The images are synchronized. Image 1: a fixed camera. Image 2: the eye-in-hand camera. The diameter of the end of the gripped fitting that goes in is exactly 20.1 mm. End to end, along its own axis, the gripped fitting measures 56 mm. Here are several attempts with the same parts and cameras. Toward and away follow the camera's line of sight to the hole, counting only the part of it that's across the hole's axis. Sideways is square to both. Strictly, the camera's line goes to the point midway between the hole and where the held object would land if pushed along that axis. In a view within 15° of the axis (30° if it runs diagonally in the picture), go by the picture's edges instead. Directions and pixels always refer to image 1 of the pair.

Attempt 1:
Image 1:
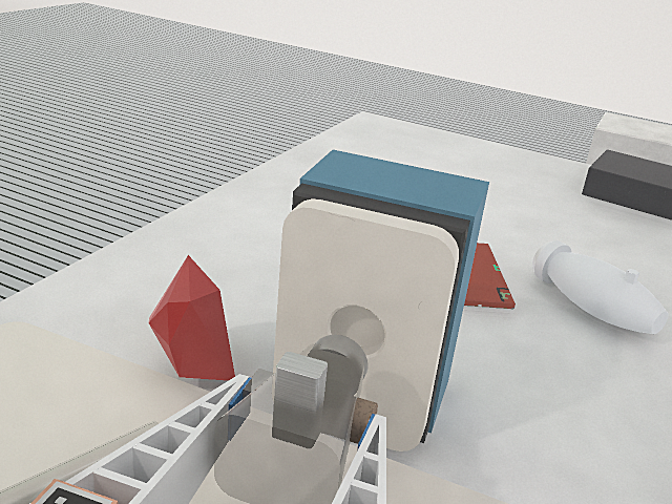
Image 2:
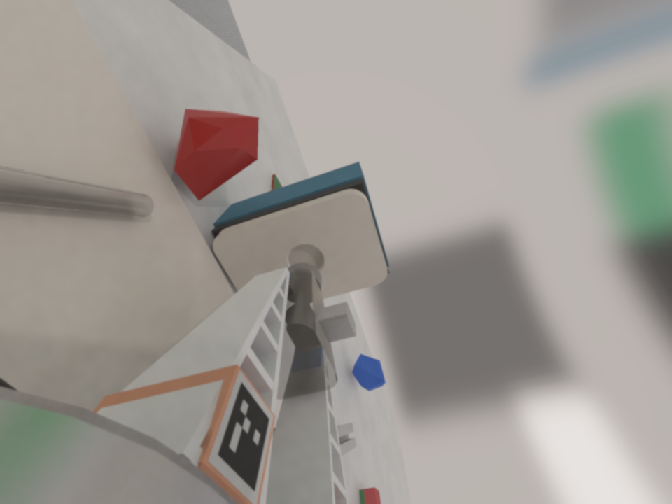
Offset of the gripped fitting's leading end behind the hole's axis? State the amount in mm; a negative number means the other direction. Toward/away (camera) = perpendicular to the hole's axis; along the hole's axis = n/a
-0.2
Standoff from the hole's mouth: 18.1 mm

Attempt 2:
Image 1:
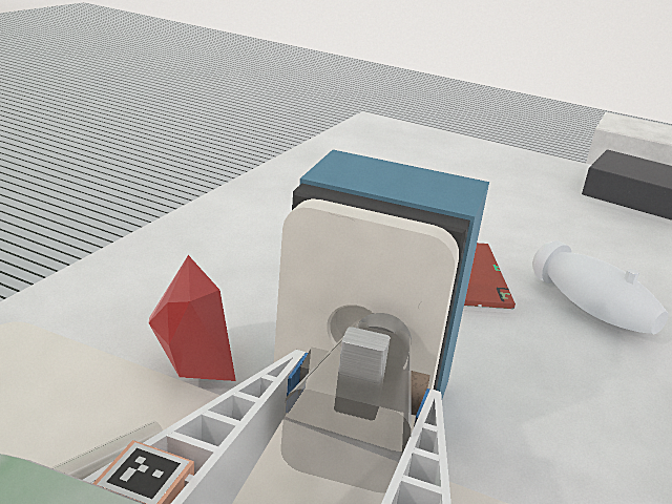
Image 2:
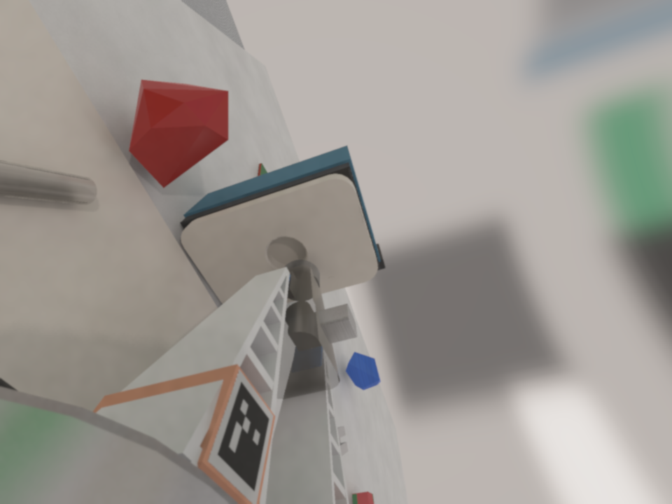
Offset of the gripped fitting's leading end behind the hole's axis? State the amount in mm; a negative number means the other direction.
-7.5
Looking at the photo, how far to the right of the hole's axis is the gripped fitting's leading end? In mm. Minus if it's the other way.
9.2
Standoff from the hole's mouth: 4.5 mm

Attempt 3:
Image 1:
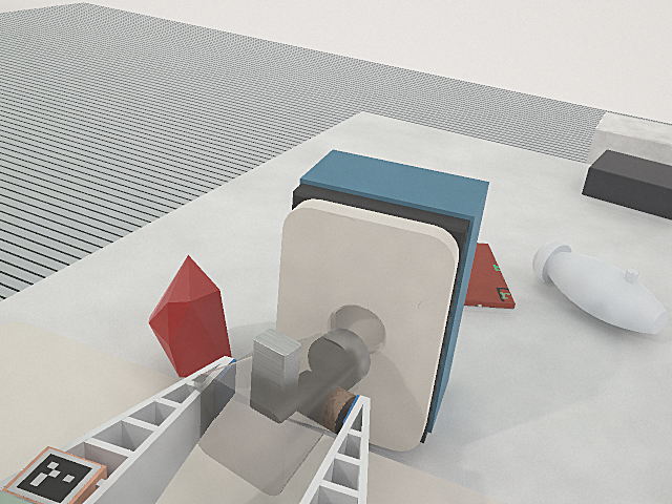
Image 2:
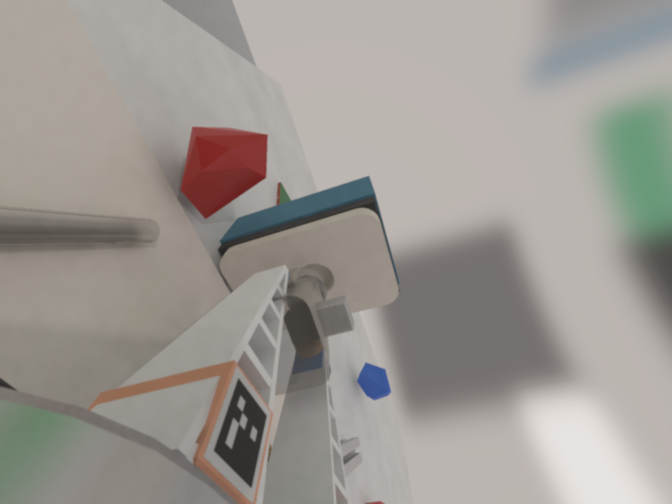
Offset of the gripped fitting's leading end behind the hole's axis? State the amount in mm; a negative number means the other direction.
2.6
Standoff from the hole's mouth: 9.8 mm

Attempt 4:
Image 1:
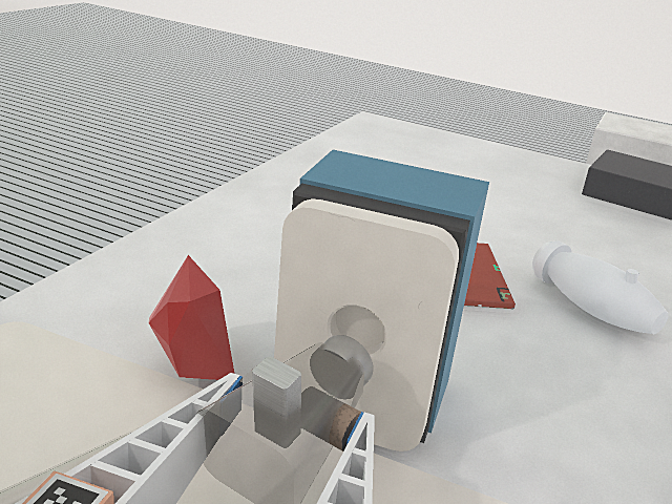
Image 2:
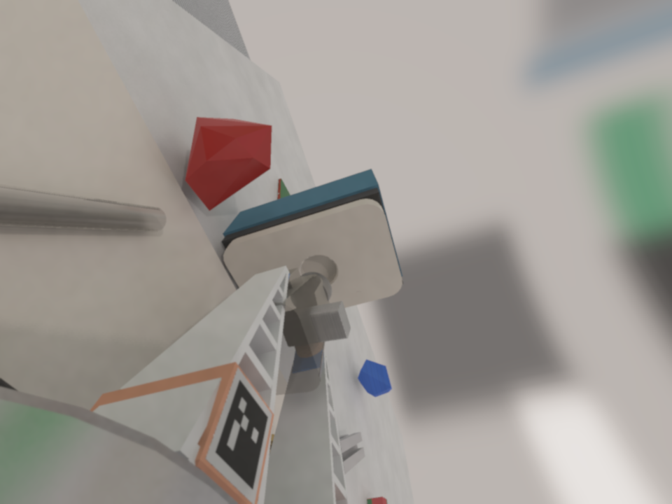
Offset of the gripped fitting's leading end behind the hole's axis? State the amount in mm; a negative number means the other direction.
1.8
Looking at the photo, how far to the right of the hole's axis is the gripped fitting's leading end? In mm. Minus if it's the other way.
2.6
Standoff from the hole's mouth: 12.5 mm
